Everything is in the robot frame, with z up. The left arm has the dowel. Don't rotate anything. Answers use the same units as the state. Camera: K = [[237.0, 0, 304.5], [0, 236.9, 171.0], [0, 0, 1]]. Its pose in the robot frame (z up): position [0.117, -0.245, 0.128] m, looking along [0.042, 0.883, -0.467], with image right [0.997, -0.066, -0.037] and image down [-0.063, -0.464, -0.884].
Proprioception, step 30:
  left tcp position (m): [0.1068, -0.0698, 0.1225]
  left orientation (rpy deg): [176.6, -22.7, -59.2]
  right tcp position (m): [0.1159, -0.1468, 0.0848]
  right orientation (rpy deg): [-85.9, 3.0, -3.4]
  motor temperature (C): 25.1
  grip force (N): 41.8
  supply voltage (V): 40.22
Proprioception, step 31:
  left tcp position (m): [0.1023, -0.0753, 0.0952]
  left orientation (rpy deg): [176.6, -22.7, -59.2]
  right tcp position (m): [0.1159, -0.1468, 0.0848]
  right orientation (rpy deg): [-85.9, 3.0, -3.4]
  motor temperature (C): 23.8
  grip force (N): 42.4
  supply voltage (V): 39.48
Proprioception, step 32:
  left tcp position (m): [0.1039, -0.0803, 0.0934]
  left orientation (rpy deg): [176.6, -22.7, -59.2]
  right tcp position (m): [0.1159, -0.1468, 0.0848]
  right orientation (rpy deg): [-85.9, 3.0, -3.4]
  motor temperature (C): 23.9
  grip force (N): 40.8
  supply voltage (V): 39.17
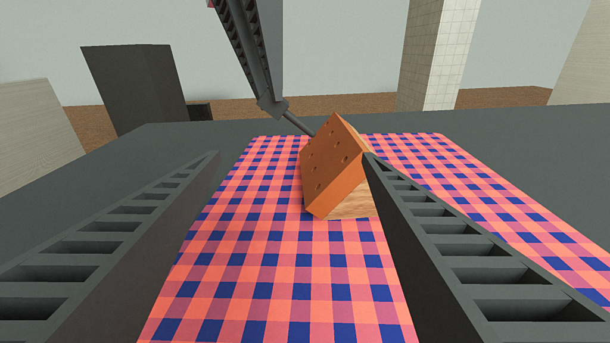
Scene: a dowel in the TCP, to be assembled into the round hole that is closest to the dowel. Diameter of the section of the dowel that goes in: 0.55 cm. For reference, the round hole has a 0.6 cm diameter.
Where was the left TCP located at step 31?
[0.1023, -0.0753, 0.0952]
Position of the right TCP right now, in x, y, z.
[0.1159, -0.1468, 0.0848]
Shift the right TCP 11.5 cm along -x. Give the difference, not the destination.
[-0.1150, 0.0000, 0.0000]
